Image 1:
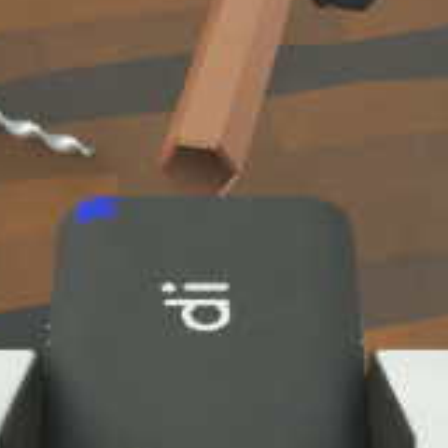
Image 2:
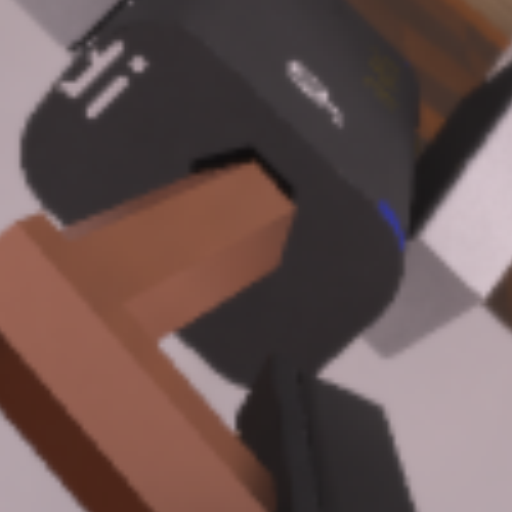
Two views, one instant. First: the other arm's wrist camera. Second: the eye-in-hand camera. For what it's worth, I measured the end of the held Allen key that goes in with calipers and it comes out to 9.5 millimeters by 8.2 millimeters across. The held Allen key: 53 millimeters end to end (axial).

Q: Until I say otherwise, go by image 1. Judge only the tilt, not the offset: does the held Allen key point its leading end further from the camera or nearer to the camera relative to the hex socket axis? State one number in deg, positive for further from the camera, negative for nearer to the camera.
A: 0
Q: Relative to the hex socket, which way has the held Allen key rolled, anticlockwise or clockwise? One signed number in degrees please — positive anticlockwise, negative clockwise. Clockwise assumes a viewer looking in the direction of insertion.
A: -2
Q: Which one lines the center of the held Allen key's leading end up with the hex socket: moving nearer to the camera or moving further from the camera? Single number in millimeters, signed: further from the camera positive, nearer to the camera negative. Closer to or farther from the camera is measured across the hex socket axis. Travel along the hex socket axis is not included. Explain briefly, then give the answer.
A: Image 1: leading end at (198, 171), hex socket at (195, 249)
Image 2: leading end at (238, 219), hex socket at (235, 203)
Let g be the gap along the axis, d the offset away from image 1's camera, and s the offset to the right in image 1
s ≈ 0.2 mm
In image 1 it looks 8.6 mm out along the axis: 0.7 g - 0.72 d = 8.6
In image 2 it looks 1.1 mm out along the axis: 0.28 g + 0.87 d - 0.4 s = 1.1
Solving: g = 10.3 mm, d = -2.0 mm
Final answer: 2.0
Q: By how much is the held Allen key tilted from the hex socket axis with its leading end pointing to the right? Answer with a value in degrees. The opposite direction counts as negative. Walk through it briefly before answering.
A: Leading end at (198, 171)
30 mm back along its center line: (248, 12)
If it were straight, that would be at (198, 8)
The difference has a component of 49.7 px to the right
At about 8.1 px/mm, that's 49.7 / 8.1 = 6.1 mm
Its back end leans asin(6.1 / 30) = 12° that way, so its leading end points to the left
Final answer: -12
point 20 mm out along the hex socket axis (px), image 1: (196, 128)
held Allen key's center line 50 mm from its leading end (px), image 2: (24, 328)
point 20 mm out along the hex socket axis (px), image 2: (209, 275)
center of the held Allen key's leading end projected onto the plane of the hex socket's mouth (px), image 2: (250, 185)
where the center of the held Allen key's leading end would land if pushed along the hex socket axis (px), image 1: (197, 236)
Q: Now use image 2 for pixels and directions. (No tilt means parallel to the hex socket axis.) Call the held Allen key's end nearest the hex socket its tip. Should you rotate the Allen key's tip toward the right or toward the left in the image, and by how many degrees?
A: Toward the left, 11°
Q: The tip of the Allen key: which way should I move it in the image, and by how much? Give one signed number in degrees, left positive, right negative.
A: 11°
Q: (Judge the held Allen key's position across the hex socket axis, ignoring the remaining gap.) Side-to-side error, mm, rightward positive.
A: 0.6 mm
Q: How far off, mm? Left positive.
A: -0.6 mm
